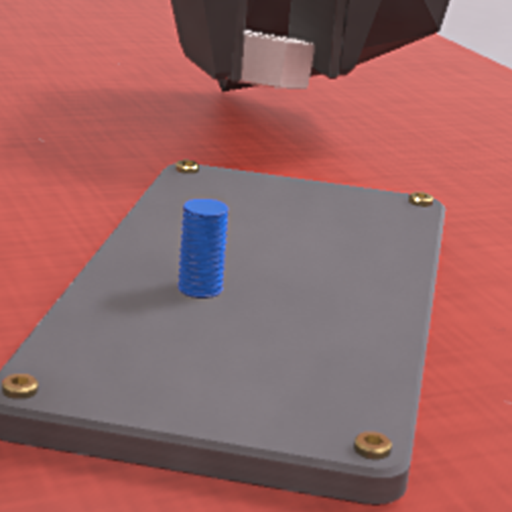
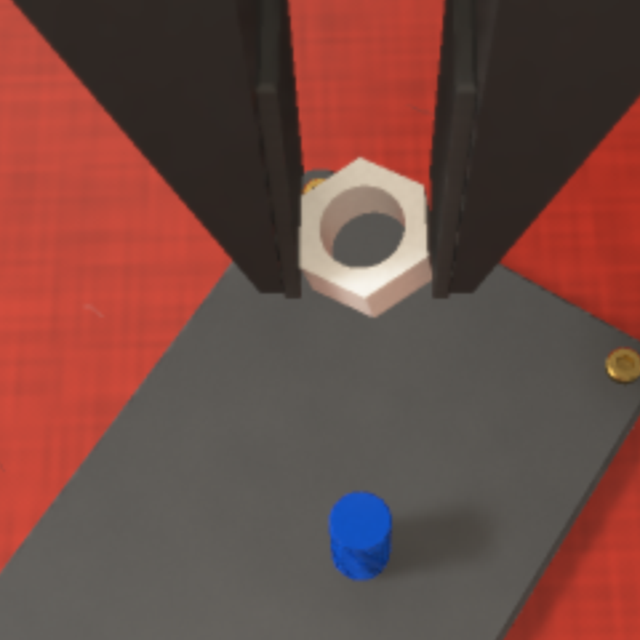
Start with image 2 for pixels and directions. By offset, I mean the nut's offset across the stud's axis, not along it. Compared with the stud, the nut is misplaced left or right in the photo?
Right

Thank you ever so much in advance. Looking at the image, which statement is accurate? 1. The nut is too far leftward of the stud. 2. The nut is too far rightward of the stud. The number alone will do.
2

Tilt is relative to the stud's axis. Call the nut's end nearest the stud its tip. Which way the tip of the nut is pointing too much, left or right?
It points too much to the right.

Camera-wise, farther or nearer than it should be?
Farther

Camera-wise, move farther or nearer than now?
Nearer

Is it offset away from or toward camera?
Away

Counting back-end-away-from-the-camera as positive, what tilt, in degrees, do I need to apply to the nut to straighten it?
8 degrees

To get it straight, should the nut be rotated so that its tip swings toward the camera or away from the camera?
Toward the camera

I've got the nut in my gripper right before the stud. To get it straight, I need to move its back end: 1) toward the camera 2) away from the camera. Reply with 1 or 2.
2
